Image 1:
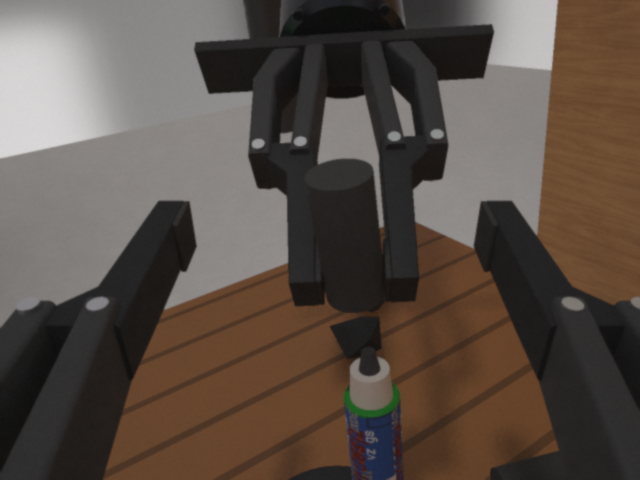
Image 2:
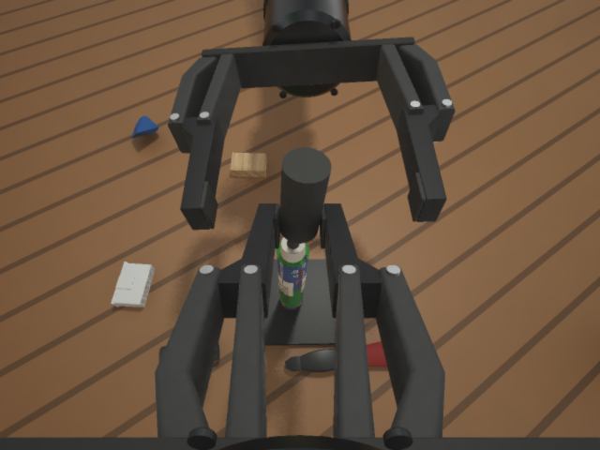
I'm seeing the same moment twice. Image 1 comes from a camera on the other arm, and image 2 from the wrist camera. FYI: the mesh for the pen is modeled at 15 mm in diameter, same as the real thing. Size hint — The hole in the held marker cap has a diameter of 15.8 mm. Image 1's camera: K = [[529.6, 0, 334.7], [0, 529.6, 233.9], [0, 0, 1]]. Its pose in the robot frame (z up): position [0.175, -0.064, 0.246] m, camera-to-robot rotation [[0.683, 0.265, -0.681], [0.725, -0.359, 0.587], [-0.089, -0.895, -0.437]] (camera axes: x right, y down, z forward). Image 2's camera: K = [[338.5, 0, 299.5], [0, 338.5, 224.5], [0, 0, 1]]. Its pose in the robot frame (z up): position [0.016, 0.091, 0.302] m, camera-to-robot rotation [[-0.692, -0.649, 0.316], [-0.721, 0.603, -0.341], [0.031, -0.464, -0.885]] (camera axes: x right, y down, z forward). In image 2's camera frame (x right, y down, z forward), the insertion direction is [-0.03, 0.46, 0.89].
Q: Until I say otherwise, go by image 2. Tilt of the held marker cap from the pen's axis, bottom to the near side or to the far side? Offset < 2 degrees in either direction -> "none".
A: Near side
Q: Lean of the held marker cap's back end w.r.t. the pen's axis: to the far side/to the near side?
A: Far side
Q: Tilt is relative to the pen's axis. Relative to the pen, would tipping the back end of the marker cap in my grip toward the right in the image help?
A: No
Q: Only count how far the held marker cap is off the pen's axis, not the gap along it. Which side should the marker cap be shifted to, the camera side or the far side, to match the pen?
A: The far side, 4 mm.
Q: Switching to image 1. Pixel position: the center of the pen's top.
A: (368, 350)
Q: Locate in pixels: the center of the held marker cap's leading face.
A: (356, 293)
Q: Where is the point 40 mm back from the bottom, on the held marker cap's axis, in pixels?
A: (340, 184)
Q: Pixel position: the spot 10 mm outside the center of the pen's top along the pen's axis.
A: (366, 326)
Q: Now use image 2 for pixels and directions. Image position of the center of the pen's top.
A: (293, 237)
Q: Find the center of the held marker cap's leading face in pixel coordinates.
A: (298, 227)
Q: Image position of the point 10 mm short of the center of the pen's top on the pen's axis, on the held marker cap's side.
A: (293, 229)
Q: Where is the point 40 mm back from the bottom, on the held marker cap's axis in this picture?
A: (305, 170)
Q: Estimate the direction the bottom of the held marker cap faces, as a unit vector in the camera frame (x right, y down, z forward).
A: [-0.07, 0.57, 0.82]
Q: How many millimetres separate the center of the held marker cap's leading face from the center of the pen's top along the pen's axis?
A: 20 mm
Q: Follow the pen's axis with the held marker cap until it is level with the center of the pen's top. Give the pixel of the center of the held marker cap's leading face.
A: (297, 244)
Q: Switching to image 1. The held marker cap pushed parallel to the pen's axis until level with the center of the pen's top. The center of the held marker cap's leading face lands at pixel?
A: (360, 344)
